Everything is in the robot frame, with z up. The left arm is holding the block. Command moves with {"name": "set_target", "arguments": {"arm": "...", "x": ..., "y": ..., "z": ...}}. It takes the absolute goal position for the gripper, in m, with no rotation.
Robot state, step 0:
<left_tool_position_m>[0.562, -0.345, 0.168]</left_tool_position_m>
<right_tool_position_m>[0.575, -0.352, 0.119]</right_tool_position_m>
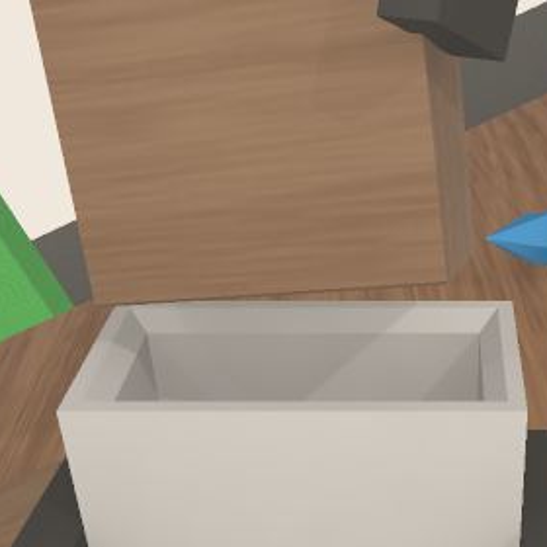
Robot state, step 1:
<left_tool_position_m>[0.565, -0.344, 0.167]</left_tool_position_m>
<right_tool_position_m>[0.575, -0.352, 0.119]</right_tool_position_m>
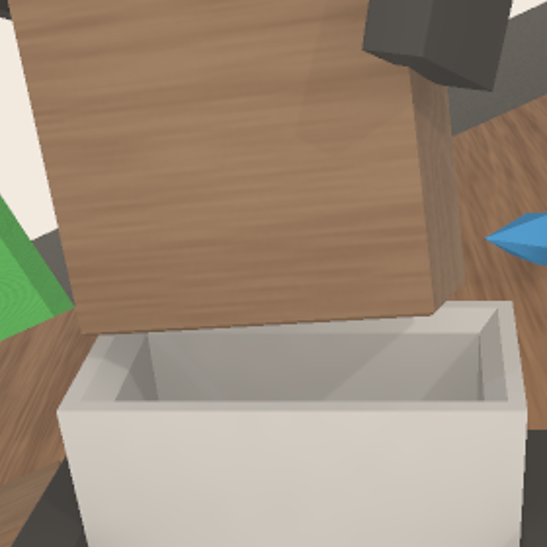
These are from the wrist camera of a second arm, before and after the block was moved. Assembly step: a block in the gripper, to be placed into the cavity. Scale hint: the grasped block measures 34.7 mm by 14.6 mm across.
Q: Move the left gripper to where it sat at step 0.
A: {"name": "set_target", "arguments": {"arm": "left", "x": 0.562, "y": -0.345, "z": 0.168}}
